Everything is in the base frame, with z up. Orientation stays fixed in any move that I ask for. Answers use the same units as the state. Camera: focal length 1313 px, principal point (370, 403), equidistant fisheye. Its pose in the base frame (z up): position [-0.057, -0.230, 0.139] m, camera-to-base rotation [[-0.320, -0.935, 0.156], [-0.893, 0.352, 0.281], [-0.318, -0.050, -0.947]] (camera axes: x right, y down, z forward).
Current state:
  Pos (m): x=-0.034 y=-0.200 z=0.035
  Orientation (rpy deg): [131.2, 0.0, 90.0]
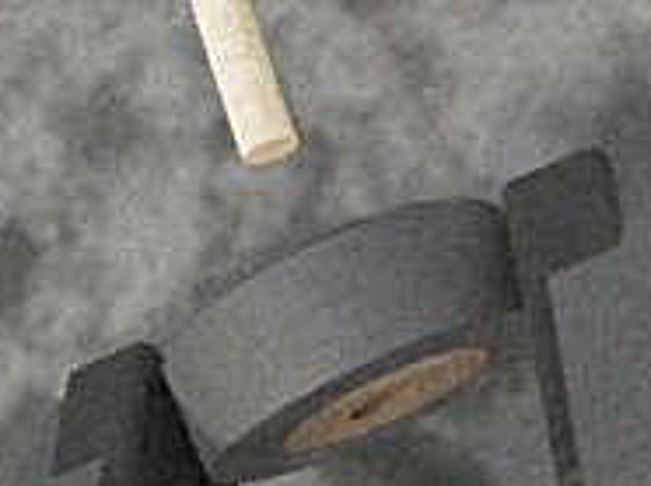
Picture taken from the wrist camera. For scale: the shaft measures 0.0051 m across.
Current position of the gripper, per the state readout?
x=-0.034 y=-0.200 z=0.035
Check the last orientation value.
[131.2, 0.0, 90.0]
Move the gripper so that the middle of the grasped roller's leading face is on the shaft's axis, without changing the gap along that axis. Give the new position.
x=-0.034 y=-0.198 z=0.034
